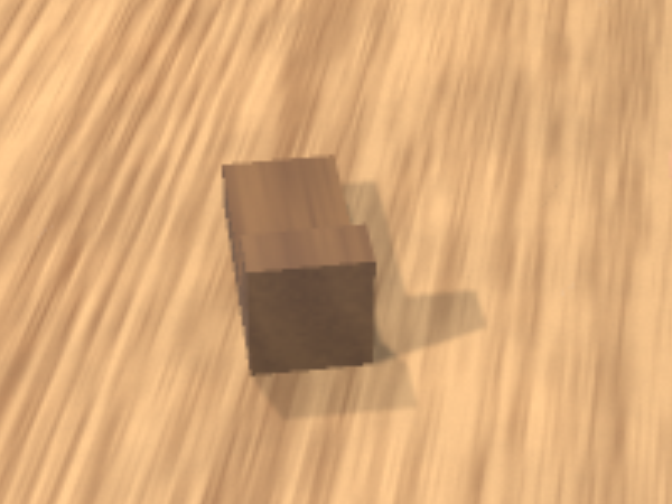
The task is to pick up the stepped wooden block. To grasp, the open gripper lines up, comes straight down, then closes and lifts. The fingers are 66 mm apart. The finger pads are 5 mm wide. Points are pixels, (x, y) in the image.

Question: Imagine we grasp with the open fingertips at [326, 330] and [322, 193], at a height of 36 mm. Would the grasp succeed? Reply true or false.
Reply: true
